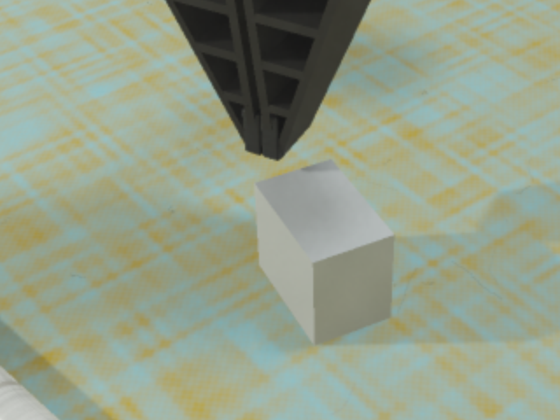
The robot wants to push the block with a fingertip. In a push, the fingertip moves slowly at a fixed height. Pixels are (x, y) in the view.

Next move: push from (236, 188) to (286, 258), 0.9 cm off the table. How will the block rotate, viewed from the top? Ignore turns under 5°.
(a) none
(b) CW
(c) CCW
c
